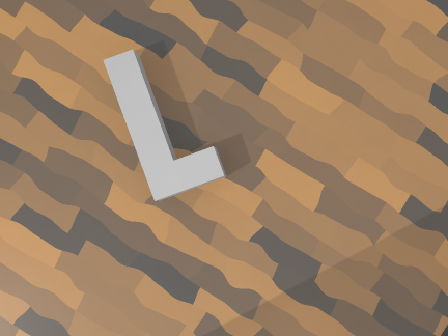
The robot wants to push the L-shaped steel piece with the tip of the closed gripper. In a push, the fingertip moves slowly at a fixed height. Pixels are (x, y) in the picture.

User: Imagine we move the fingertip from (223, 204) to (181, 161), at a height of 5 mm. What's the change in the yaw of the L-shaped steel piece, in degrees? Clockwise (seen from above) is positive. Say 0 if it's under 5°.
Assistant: 0
